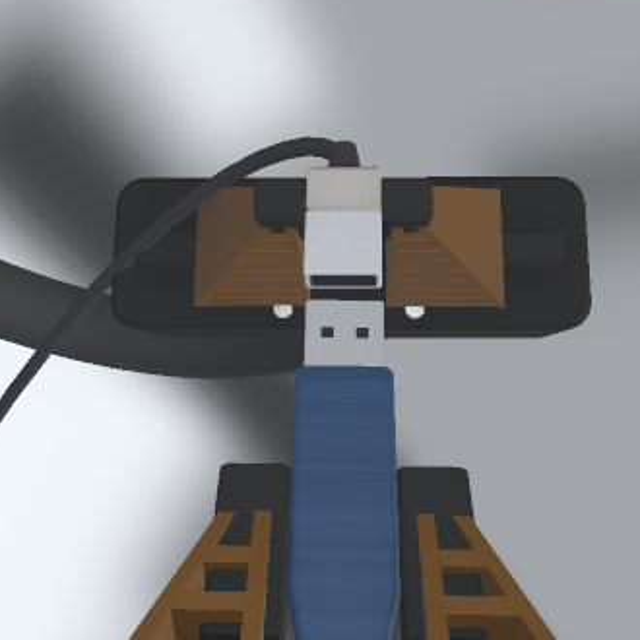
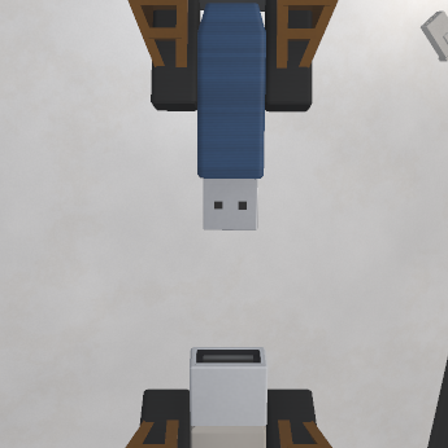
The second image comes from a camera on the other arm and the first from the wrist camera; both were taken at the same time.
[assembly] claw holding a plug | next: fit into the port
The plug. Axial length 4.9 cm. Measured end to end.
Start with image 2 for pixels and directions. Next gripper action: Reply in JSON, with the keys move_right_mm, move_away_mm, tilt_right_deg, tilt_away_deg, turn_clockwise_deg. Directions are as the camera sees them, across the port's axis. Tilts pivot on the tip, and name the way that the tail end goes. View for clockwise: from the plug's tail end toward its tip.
{"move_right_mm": -0.2, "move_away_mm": -26.2, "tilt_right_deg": 0, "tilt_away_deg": -7, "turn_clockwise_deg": -2}
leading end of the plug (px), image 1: (344, 306)
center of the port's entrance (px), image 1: (343, 280)
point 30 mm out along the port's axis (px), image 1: (342, 441)
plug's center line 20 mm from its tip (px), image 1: (343, 430)
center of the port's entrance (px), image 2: (228, 356)
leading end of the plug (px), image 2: (230, 227)
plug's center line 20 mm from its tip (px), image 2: (231, 139)
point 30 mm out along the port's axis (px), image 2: (229, 209)
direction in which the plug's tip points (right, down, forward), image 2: [0.00, 0.98, 0.18]
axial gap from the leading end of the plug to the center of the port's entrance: 16.2 mm
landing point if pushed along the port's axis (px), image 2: (229, 293)
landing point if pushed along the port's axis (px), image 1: (345, 215)
